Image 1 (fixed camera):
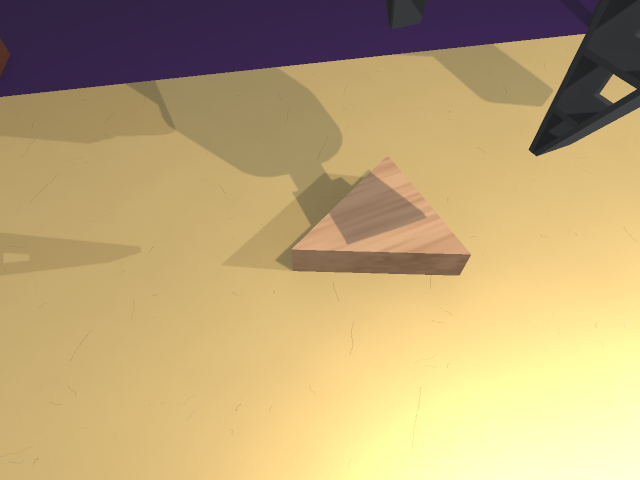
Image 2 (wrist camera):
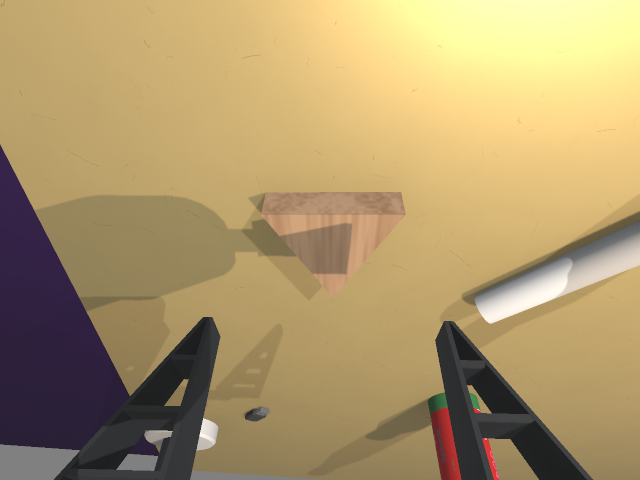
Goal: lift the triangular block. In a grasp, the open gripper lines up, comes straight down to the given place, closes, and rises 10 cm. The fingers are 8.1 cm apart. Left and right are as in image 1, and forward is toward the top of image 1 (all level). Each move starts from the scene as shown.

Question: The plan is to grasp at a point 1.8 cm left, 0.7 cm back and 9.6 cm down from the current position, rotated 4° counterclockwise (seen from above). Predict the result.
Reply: A finger hits the table on the way in.

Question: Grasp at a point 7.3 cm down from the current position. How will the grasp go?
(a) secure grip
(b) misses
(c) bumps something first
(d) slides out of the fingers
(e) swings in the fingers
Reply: a

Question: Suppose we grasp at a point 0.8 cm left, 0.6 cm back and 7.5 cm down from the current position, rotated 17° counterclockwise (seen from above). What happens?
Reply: It's held firmly, and lifts cleanly.

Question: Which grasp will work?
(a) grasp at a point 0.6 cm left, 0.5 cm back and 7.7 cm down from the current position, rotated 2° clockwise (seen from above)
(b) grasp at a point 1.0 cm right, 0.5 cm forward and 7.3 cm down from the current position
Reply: (a)

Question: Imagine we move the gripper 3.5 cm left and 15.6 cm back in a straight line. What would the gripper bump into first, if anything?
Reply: Nothing
